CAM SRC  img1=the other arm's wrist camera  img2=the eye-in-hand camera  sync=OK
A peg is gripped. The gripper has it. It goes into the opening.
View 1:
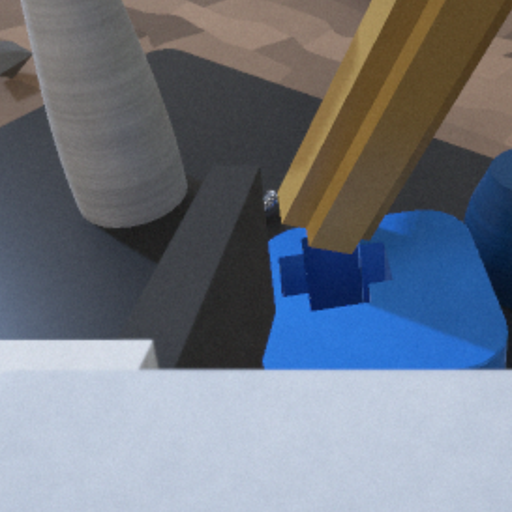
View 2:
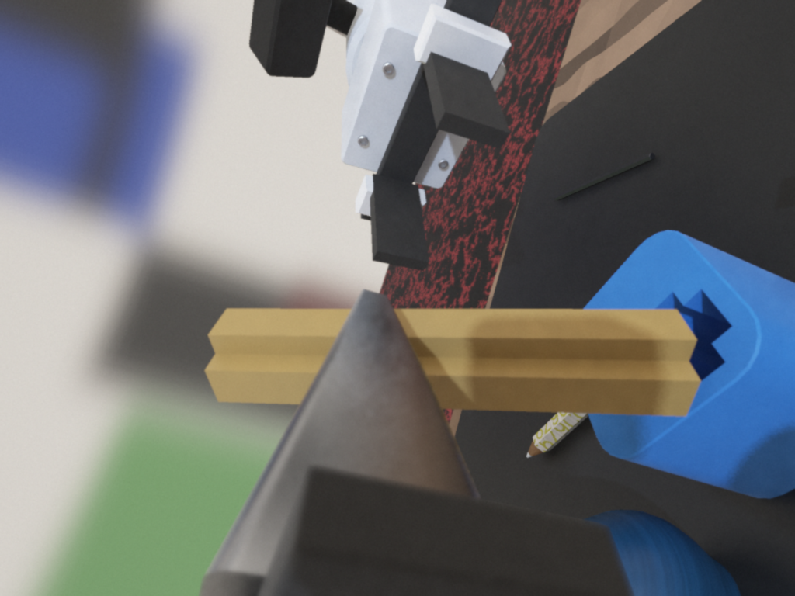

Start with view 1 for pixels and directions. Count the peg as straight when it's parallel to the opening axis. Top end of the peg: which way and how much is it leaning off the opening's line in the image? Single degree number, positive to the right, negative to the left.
28°

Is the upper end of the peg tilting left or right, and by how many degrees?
Right, 28 degrees

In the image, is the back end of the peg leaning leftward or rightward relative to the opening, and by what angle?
Rightward, 28°

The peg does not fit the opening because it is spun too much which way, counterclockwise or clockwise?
counterclockwise

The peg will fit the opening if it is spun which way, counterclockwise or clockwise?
clockwise

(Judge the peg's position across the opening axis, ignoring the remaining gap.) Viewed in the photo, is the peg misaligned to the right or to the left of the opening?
Left

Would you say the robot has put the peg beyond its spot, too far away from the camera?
Yes
